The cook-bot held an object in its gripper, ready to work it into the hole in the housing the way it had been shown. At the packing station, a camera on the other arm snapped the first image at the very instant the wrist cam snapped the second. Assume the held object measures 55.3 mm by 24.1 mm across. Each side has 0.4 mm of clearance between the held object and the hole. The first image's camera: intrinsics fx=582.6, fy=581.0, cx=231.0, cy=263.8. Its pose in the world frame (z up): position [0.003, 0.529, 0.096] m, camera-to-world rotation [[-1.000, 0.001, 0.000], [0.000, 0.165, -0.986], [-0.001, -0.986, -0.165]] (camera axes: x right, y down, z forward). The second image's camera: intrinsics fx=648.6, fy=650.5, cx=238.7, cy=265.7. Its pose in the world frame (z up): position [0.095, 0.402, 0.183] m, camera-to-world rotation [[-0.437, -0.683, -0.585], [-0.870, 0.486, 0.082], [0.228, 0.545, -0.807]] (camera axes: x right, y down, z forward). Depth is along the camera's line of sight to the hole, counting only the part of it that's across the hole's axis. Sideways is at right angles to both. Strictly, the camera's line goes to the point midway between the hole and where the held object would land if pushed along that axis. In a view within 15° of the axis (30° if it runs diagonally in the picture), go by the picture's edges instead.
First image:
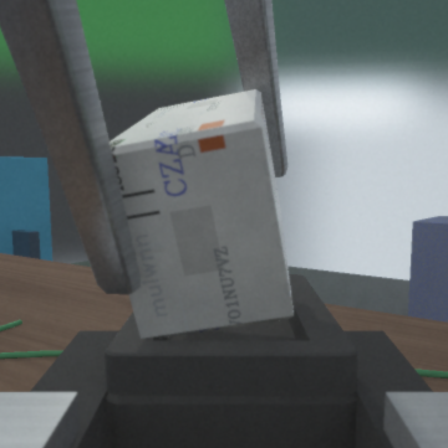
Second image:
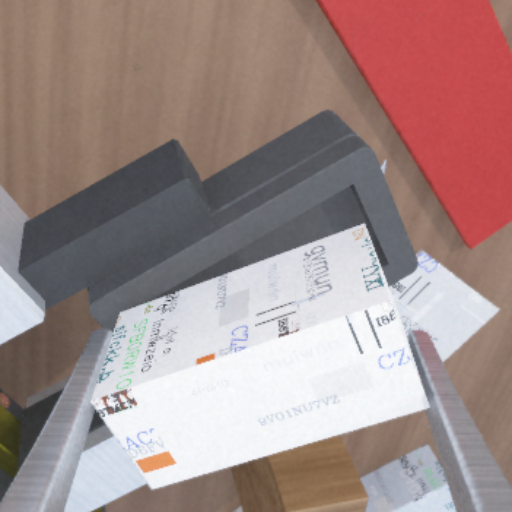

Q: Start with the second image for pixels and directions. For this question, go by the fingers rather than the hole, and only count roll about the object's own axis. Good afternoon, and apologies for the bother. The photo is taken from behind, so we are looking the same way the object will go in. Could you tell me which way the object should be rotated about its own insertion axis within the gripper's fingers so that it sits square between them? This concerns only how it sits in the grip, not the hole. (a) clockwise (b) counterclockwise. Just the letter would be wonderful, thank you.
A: a
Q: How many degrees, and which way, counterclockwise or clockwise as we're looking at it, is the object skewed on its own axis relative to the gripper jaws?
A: 23 degrees counterclockwise
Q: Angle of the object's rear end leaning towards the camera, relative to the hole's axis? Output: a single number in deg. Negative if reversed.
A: 10
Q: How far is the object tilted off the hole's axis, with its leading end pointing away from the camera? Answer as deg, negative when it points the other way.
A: 10
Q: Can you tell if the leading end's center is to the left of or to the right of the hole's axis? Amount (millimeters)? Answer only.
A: 3.1 mm left
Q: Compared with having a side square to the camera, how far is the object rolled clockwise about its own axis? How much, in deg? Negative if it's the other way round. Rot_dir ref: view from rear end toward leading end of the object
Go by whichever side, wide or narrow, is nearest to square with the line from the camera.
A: -23
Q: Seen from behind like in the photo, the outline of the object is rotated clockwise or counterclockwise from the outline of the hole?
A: clockwise
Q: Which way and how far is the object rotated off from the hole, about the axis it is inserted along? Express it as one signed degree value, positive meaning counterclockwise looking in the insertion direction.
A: -4°
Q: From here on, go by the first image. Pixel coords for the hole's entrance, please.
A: [231, 302]
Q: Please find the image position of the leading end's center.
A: [226, 267]
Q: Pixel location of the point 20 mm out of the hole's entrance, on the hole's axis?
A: [231, 205]
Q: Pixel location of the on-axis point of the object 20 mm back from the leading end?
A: [206, 169]
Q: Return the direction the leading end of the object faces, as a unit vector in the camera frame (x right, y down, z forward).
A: [0.19, 0.92, 0.35]
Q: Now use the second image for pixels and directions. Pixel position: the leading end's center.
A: [259, 312]
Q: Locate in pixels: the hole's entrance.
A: [263, 287]
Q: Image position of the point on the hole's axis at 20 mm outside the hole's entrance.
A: [289, 343]
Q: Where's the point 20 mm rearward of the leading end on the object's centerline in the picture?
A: [259, 370]
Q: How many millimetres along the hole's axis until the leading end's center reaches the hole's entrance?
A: 7.8 mm
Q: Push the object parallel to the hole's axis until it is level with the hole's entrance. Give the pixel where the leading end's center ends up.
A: [250, 291]
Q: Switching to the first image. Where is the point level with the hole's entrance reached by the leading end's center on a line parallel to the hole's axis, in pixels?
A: [227, 305]
